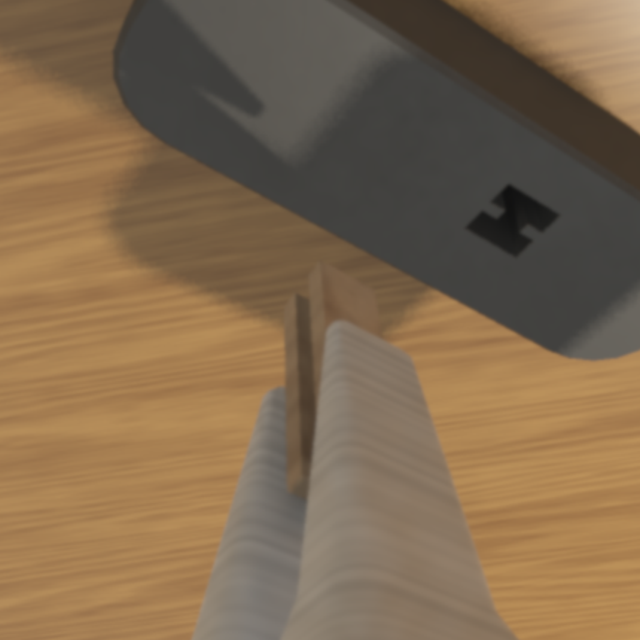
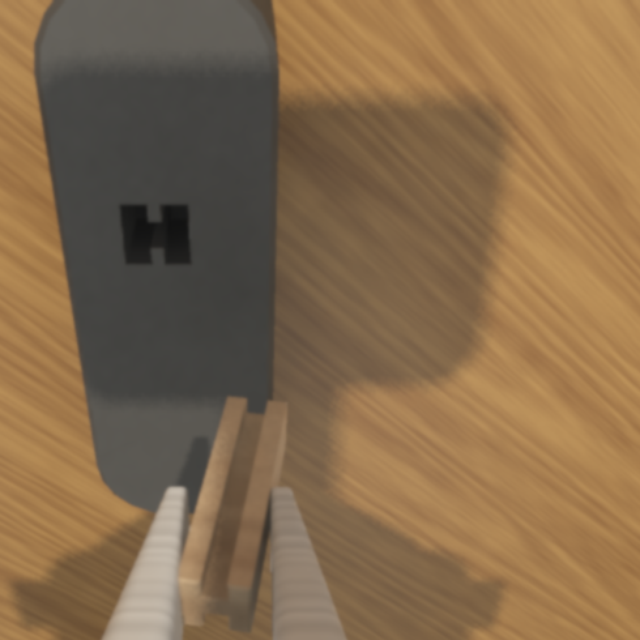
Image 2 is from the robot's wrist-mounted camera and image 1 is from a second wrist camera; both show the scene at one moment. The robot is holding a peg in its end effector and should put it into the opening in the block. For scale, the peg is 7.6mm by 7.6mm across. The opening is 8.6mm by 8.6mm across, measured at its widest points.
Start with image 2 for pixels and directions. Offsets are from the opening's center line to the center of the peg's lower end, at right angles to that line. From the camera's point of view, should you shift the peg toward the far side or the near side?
The near side
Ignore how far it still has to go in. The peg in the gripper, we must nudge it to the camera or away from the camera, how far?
To the camera, 17.7 mm.
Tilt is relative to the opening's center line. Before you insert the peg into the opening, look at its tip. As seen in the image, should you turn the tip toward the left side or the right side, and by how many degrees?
The left side, 9 degrees
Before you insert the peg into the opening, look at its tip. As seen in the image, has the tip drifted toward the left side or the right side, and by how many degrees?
The right side, 9 degrees
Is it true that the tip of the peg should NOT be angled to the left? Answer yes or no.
no
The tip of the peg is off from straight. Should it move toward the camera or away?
away
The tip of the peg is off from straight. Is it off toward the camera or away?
toward
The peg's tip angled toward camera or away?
toward
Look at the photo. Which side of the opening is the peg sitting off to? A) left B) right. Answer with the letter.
B
